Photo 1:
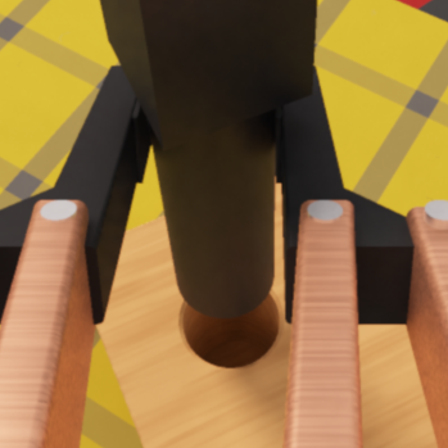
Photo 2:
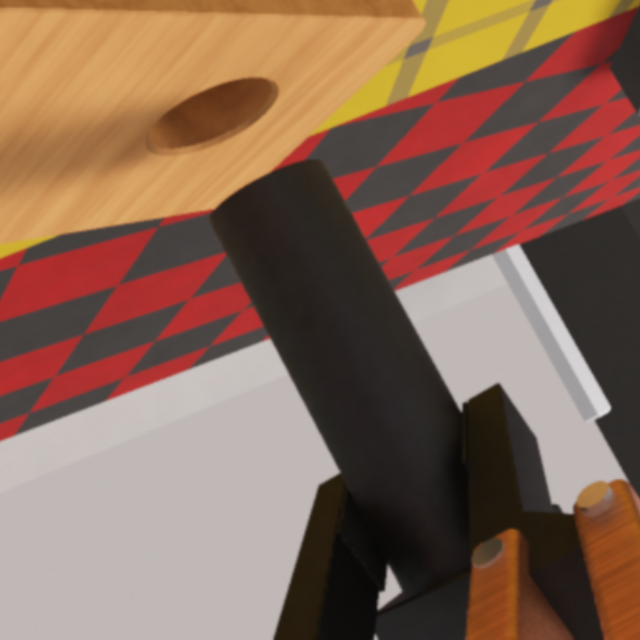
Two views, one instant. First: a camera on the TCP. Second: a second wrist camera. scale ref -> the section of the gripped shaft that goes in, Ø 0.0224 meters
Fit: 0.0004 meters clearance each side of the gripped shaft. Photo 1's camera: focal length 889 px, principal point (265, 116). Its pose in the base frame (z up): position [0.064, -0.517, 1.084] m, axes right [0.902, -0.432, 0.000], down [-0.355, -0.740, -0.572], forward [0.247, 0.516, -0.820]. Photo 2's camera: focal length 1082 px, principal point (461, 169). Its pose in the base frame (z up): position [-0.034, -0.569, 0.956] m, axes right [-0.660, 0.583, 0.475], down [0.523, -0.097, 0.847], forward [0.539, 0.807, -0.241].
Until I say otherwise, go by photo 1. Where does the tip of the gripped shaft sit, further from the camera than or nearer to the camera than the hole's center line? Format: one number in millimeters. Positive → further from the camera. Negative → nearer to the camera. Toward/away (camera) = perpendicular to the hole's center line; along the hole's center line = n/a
5.0

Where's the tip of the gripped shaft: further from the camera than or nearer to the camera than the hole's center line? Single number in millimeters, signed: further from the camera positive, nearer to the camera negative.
5.0

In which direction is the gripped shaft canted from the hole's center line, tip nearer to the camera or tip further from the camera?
nearer

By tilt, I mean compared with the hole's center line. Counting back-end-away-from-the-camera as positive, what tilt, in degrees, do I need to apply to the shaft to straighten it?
-3 degrees
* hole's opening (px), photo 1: (231, 319)
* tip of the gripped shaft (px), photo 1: (225, 272)
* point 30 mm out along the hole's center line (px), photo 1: (226, 264)
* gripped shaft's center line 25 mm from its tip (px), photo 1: (220, 214)
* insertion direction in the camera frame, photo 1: [0.00, 0.57, 0.82]
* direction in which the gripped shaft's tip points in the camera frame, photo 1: [0.01, 0.62, 0.79]
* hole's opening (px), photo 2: (213, 117)
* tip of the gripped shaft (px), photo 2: (267, 192)
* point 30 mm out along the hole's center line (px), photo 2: (288, 266)
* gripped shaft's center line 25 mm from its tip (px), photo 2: (334, 316)
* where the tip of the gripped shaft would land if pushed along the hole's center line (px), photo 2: (230, 120)
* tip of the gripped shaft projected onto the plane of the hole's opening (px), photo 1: (227, 299)

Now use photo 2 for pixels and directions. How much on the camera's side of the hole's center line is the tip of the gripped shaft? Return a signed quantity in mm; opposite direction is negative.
-4.4

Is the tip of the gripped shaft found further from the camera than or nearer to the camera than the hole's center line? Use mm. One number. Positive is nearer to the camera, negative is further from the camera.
-4.4
